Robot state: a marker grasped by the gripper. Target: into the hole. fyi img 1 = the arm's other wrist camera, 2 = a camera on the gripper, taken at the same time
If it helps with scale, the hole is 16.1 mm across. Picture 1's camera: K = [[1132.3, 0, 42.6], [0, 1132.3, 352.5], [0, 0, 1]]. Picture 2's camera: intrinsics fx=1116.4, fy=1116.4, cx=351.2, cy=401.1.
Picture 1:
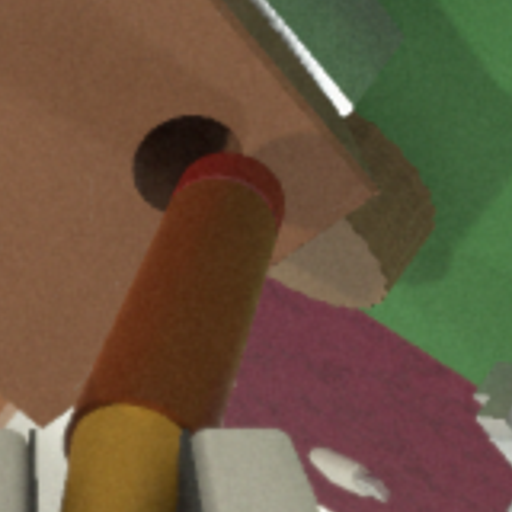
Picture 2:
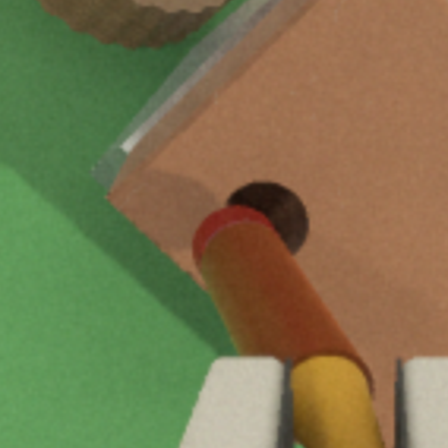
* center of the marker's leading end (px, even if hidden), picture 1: (231, 199)
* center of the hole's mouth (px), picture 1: (188, 167)
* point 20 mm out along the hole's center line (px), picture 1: (204, 238)
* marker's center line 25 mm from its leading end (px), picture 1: (194, 295)
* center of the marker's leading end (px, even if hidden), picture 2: (233, 244)
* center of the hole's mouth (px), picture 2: (264, 223)
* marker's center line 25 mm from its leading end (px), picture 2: (267, 304)
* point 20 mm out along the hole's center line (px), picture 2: (256, 268)
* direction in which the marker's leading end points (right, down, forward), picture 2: [-0.30, -0.49, 0.82]
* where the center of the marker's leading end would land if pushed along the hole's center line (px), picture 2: (237, 223)
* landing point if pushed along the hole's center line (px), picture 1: (222, 166)
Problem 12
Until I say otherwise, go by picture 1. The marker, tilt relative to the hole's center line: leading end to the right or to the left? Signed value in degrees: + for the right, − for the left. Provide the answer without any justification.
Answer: 17
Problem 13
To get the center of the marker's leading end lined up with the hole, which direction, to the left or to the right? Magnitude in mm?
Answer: 5 mm left
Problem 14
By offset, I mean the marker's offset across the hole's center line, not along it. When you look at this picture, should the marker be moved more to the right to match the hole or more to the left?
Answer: left
